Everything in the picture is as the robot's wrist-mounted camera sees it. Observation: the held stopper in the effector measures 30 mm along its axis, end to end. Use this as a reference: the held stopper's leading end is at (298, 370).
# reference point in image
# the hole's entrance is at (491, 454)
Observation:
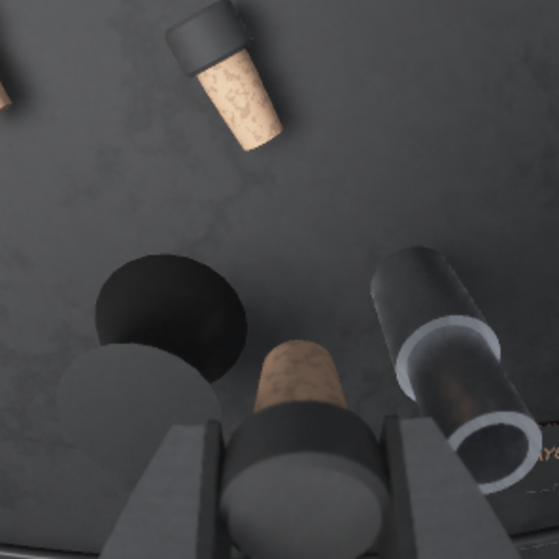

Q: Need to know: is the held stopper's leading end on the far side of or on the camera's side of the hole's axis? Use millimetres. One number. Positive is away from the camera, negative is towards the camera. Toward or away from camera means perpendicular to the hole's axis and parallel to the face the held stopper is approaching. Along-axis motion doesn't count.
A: -26
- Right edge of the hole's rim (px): (528, 441)
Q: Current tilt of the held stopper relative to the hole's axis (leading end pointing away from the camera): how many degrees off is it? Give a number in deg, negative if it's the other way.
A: 0
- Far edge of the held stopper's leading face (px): (308, 398)
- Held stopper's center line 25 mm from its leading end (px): (304, 492)
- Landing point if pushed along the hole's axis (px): (298, 360)
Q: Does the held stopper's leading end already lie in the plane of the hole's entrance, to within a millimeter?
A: No
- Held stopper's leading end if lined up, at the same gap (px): (496, 465)
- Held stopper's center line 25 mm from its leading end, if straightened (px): (304, 492)
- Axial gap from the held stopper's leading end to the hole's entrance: 3 mm
